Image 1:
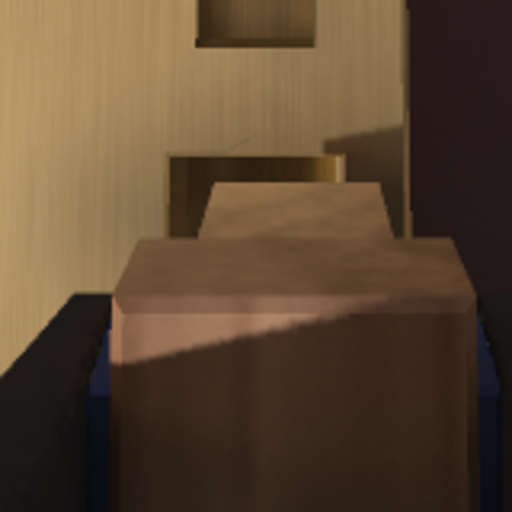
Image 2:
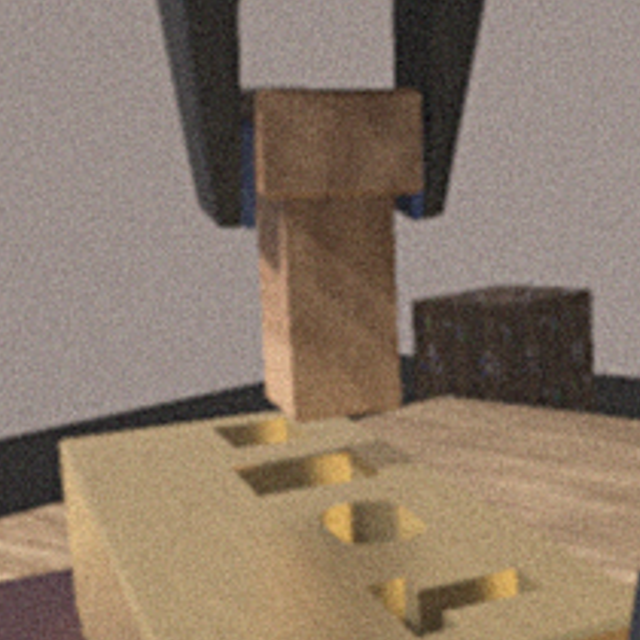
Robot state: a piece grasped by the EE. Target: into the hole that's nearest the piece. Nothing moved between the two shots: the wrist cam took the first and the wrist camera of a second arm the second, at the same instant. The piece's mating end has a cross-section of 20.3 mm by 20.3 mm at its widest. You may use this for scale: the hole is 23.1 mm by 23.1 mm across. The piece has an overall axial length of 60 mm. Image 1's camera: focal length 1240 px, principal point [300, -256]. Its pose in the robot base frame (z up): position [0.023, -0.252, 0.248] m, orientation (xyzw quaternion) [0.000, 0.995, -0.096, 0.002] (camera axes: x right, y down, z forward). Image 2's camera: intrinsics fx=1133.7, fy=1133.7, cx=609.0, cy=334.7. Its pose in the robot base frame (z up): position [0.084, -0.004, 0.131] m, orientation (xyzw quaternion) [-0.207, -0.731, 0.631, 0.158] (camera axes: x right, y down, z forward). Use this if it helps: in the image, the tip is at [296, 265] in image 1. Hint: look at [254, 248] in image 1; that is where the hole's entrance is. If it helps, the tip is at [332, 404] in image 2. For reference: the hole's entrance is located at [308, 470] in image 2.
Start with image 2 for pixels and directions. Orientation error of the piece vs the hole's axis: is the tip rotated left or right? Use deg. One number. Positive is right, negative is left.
-1

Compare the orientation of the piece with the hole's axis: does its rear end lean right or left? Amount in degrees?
Right, 1 degree

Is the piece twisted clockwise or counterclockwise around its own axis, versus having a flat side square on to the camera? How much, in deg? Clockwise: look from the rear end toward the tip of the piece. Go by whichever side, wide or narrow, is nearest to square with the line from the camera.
Counterclockwise, 16 degrees

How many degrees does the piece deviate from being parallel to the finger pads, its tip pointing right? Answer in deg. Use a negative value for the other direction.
0

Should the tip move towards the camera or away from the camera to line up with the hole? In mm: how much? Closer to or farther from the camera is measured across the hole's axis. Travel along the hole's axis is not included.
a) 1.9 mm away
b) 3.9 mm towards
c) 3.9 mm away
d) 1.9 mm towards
d

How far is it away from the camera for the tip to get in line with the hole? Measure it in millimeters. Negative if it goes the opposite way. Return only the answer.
-1.9

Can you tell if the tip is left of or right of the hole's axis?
Right

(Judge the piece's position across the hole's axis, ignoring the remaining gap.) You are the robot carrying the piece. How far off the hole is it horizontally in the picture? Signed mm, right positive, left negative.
+5.4 mm

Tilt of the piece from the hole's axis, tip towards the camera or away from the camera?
Away

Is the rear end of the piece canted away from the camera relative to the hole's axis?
No
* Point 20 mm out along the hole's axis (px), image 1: [247, 284]
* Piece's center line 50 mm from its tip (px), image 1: [294, 439]
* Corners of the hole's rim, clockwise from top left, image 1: [169, 157], [340, 157], [341, 342], [165, 341]
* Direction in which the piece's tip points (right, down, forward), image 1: [0.00, 0.13, 0.99]
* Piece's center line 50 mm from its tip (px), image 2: [321, 143]
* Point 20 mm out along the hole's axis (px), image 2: [300, 368]
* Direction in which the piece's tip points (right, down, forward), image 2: [-0.01, 0.98, 0.21]
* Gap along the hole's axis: 12.1 mm
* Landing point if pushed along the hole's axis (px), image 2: [336, 465]
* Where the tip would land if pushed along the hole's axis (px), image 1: [297, 245]
